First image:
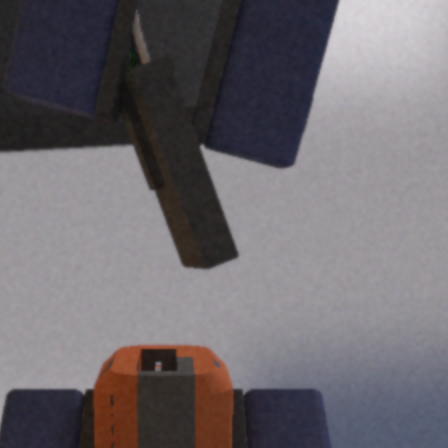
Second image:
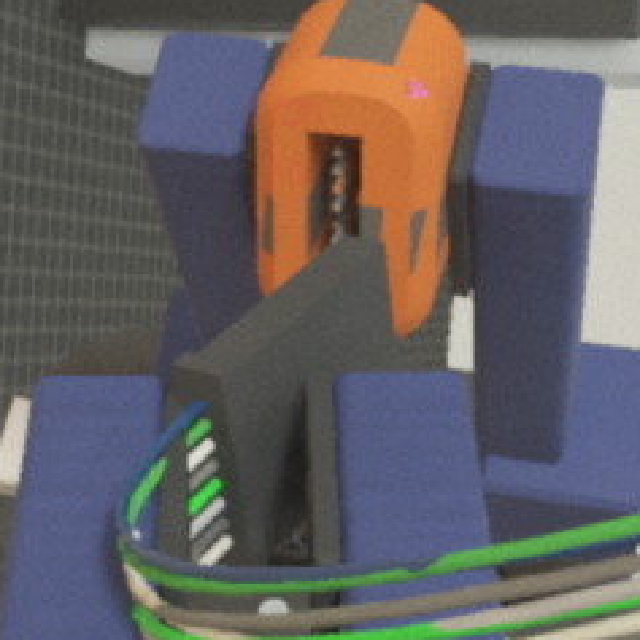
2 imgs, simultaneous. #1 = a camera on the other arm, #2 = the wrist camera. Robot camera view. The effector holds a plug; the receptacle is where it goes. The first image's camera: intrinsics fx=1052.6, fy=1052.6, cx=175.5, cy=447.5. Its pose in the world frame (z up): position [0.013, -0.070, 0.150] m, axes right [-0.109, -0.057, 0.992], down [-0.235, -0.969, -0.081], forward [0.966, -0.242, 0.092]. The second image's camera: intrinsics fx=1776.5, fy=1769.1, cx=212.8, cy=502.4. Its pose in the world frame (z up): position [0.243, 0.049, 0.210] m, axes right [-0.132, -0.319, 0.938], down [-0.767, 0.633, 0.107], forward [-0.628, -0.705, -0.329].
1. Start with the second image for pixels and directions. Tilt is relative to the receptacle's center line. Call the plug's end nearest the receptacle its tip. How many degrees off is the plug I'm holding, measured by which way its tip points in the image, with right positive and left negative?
20°

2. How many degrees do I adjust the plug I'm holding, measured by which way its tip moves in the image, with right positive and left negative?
-20°

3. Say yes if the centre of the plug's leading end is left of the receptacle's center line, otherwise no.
No

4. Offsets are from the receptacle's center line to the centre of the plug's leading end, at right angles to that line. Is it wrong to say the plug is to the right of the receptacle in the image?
No

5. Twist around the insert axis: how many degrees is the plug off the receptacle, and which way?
9°, counterclockwise

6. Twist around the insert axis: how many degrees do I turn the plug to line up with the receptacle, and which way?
9°, clockwise

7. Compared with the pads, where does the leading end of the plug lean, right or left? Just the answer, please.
Right

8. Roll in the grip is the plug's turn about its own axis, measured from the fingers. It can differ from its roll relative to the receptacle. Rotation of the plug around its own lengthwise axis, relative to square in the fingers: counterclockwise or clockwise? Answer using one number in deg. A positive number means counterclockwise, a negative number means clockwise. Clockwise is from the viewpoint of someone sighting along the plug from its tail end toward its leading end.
+9

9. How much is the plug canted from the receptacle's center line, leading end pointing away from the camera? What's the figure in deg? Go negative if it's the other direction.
-6

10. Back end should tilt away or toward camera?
toward
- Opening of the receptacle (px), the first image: (157, 359)
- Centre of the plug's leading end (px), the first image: (209, 263)
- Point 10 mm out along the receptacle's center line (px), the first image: (157, 285)
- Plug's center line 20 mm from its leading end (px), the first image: (154, 113)
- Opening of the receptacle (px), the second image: (333, 224)
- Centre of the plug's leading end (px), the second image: (376, 329)
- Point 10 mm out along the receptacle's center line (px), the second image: (309, 281)
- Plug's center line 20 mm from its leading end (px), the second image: (249, 443)
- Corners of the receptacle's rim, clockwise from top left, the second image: (307, 130), (362, 136), (357, 312), (306, 305)
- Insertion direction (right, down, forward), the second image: [0.27, -0.64, 0.72]
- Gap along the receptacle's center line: 13 mm
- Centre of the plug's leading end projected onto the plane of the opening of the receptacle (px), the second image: (403, 252)
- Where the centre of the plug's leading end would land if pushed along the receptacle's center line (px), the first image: (209, 361)

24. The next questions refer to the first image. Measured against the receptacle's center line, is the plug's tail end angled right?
No

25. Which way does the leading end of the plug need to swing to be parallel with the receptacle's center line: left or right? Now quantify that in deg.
Left, 21 degrees
